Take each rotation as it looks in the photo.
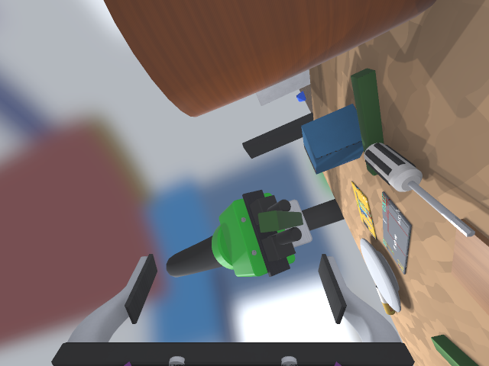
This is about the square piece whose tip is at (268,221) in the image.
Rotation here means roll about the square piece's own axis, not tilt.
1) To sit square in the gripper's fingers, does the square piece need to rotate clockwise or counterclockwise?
counterclockwise
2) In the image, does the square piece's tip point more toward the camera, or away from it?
toward
